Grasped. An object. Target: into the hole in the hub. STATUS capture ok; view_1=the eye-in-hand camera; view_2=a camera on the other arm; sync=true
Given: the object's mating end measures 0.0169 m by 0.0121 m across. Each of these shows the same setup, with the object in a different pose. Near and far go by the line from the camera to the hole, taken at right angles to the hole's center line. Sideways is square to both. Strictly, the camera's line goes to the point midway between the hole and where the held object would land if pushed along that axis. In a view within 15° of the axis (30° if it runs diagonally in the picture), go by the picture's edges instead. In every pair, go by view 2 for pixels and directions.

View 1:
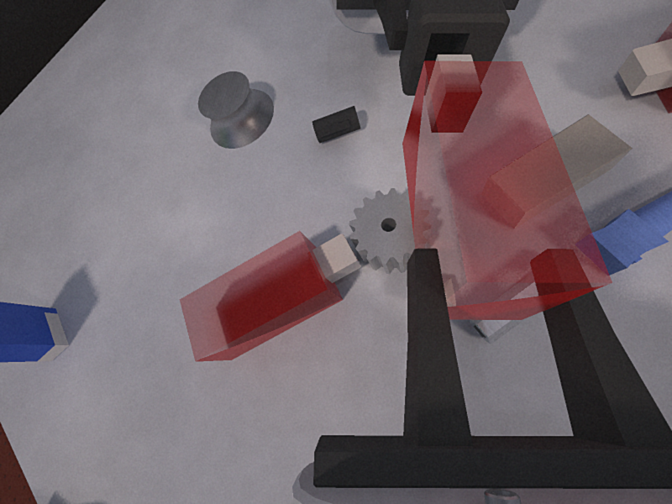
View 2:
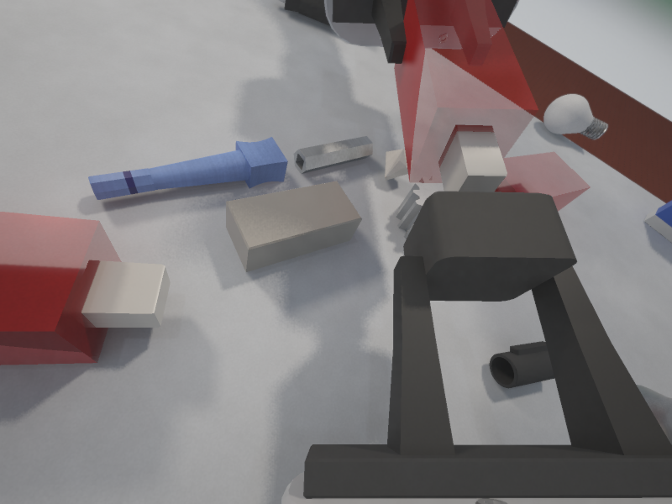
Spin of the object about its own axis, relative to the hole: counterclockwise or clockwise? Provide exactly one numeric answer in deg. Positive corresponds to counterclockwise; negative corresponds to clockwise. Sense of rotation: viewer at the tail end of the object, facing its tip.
0

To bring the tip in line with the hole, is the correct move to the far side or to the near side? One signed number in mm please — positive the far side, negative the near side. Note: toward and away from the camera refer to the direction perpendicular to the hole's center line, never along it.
0.0

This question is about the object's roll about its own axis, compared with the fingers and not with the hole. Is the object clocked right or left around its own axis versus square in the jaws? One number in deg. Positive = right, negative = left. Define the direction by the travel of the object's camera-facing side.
0

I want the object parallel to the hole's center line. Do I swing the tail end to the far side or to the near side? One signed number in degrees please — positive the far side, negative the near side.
0
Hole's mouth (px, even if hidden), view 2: (482, 219)
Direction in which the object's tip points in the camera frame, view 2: [0.00, 0.90, -0.44]

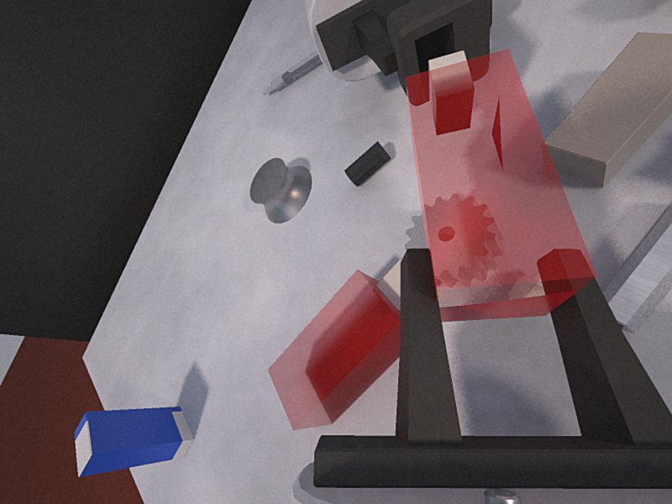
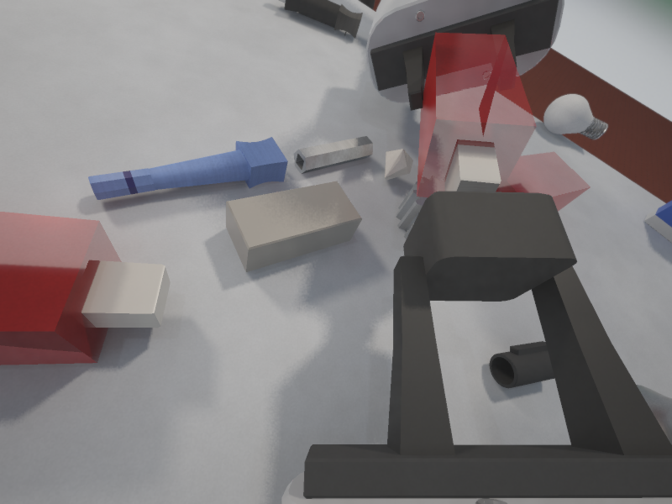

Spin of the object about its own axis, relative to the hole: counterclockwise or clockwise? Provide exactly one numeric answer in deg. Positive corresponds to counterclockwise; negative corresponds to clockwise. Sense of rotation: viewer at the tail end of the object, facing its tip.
-4

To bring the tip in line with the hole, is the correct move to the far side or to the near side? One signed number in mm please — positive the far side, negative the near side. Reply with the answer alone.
-2.7

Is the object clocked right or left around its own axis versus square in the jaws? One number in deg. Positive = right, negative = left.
17

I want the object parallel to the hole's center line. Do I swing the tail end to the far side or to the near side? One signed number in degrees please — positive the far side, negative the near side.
-13
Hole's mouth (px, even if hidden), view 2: (482, 219)
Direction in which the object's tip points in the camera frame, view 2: [-0.19, 0.80, -0.57]

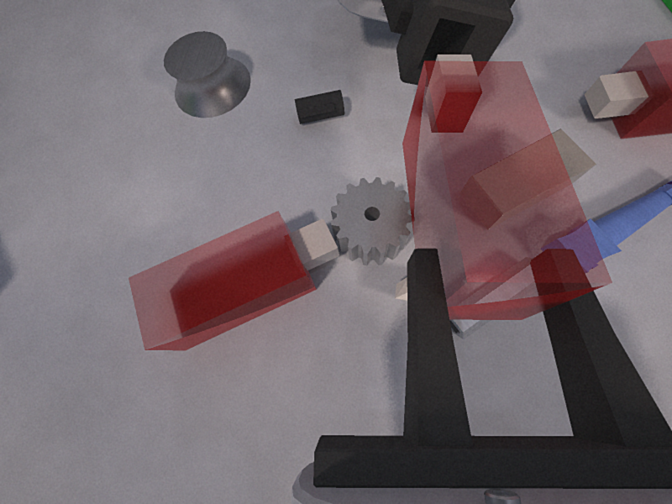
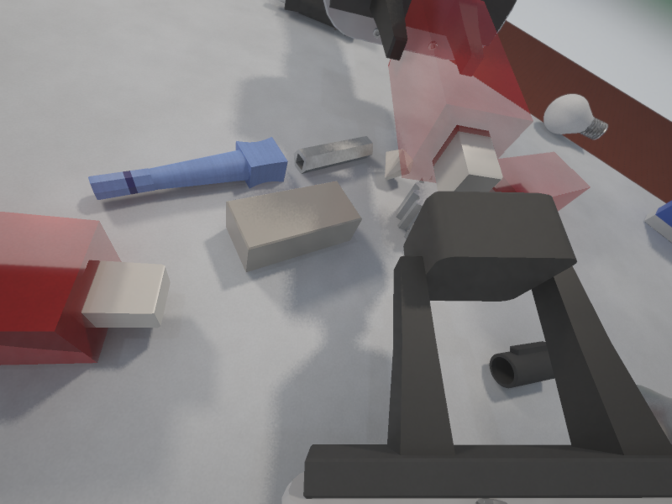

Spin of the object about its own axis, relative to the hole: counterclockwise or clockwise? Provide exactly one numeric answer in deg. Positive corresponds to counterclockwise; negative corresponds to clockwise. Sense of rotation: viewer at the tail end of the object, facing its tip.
10

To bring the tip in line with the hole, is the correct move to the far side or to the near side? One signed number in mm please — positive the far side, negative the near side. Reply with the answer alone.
-2.4

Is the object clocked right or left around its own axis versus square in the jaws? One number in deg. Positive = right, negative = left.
0

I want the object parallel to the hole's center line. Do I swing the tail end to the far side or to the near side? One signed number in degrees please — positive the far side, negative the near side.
0
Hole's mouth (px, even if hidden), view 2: (482, 219)
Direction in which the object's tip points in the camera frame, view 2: [0.00, 0.90, -0.44]
